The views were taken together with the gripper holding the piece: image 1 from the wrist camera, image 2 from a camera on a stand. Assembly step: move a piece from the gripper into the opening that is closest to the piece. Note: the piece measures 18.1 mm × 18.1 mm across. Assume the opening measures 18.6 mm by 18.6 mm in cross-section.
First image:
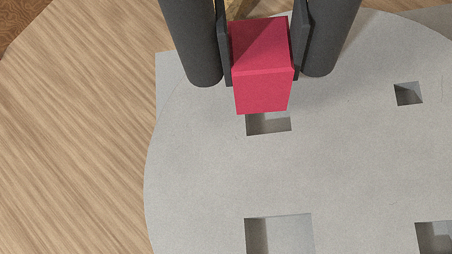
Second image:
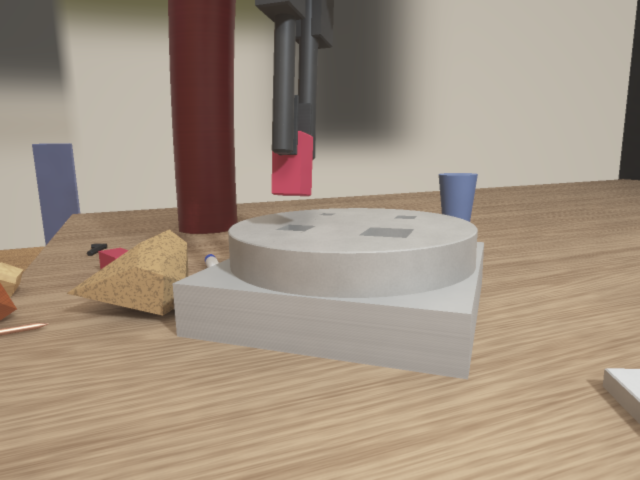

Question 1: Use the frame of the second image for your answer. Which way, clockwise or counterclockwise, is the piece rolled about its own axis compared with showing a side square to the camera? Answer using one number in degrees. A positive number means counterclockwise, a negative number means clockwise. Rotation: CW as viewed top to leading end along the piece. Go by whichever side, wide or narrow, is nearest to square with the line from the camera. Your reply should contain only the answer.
-24
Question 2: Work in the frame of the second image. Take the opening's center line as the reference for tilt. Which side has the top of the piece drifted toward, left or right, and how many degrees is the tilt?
Right, 3°
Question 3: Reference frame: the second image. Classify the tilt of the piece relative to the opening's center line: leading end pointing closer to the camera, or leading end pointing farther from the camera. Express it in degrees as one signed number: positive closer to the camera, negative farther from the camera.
8
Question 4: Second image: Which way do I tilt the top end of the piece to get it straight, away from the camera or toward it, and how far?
Toward the camera, 8 degrees
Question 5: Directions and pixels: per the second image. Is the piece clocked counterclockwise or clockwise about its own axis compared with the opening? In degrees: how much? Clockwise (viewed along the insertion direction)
0°
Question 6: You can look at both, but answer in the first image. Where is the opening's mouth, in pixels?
(266, 112)
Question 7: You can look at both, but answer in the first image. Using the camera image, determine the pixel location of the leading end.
(259, 90)
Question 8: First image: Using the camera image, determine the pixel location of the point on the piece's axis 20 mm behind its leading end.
(259, 67)
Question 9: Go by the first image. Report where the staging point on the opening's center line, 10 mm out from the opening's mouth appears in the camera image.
(263, 104)
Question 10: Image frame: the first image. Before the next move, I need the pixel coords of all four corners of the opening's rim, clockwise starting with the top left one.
(243, 94), (286, 88), (291, 130), (246, 136)
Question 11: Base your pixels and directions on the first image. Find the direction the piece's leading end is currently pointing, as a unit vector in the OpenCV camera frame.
[0.07, 0.28, 0.96]
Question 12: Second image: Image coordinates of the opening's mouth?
(296, 227)
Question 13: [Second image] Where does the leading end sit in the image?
(291, 195)
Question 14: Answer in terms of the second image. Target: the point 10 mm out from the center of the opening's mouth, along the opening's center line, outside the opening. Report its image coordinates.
(295, 211)
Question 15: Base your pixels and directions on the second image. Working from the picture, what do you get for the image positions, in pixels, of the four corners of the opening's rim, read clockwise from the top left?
(275, 229), (288, 224), (316, 225), (304, 231)
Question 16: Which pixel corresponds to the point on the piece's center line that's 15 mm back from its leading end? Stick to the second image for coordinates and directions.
(292, 170)
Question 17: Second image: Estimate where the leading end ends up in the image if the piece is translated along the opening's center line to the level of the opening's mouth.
(292, 227)
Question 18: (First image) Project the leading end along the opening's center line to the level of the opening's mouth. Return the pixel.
(265, 107)
